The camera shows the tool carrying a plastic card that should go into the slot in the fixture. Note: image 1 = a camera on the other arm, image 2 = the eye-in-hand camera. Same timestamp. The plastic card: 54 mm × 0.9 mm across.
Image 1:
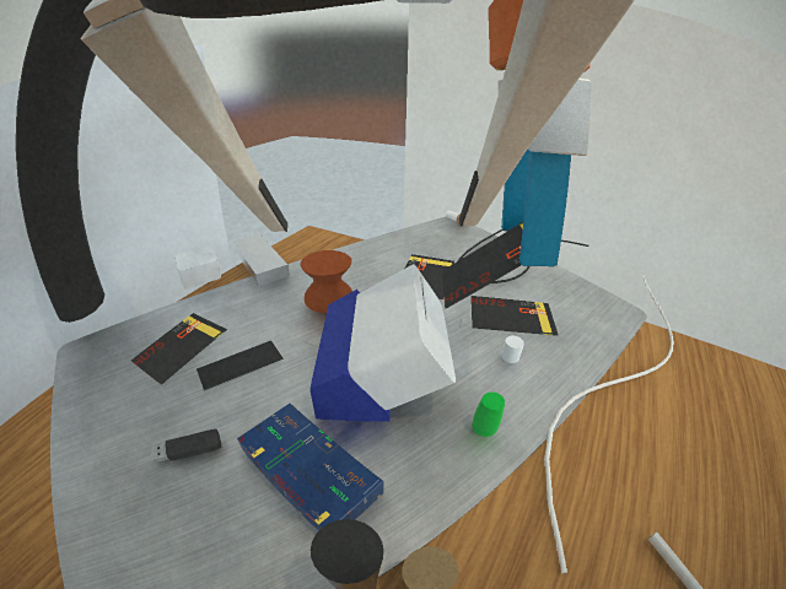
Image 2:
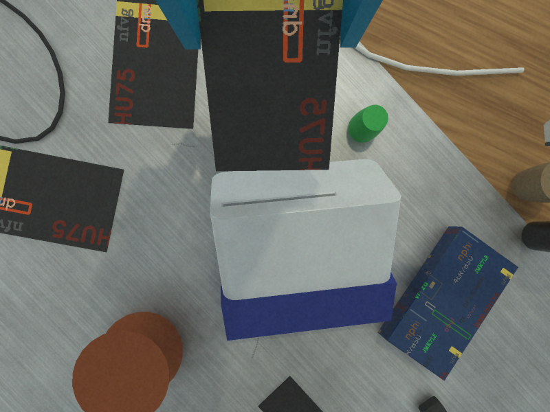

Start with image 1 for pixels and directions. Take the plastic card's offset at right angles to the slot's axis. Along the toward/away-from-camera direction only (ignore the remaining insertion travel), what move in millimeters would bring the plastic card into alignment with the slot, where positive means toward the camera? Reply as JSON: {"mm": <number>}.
{"mm": 3.3}
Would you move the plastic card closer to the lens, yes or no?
Yes
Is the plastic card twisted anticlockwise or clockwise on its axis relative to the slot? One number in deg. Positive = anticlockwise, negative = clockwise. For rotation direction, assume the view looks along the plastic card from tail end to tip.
-6
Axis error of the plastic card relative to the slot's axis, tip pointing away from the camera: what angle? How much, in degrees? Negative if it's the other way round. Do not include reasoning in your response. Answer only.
4
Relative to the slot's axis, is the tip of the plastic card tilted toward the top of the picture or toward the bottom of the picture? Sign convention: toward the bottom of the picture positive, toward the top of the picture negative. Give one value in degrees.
3
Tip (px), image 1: (443, 288)
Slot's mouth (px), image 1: (424, 296)
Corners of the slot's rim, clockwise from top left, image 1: (420, 275), (422, 278), (428, 322), (426, 319)
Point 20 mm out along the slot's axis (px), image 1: (448, 284)
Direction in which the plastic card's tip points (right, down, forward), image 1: [-0.79, 0.49, 0.35]
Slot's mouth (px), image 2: (279, 198)
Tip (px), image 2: (272, 170)
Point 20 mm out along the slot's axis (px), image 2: (277, 162)
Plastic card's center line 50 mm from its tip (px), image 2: (270, 64)
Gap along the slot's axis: 14.8 mm
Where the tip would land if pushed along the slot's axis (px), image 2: (274, 196)
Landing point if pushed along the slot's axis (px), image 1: (425, 297)
